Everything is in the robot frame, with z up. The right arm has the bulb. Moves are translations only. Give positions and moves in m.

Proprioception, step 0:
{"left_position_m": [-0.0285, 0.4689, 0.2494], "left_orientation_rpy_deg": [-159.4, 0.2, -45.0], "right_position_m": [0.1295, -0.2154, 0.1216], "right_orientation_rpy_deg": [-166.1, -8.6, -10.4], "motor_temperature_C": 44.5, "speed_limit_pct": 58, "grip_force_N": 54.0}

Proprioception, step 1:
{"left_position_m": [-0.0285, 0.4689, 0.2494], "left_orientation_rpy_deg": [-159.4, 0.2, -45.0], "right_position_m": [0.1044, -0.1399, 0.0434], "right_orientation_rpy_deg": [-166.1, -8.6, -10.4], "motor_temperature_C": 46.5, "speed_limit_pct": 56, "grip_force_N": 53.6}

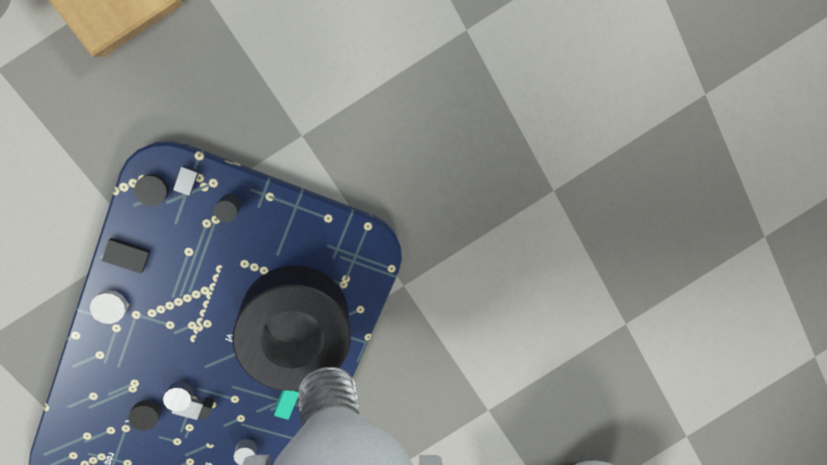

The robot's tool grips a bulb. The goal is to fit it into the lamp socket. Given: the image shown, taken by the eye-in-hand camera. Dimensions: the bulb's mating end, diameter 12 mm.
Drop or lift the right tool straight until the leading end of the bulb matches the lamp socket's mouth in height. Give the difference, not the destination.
[0.0000, 0.0000, -0.0050]
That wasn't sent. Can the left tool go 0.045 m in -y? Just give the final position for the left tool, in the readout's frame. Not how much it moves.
[-0.0285, 0.4239, 0.2494]
